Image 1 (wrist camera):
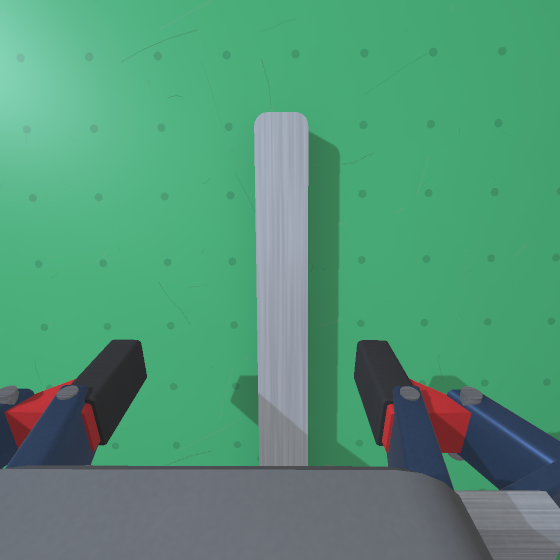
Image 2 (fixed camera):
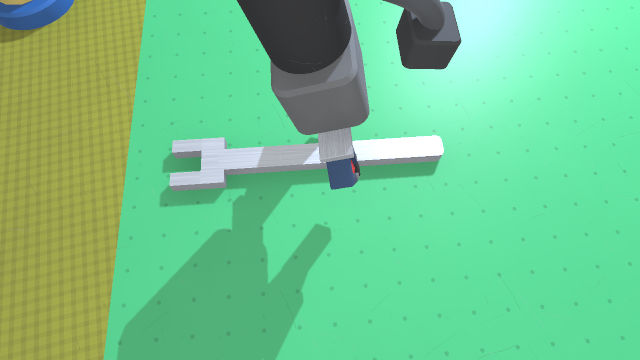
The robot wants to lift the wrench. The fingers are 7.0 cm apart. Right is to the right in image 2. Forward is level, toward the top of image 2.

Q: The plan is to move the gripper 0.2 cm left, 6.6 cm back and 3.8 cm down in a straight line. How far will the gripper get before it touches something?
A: About 4.2 cm
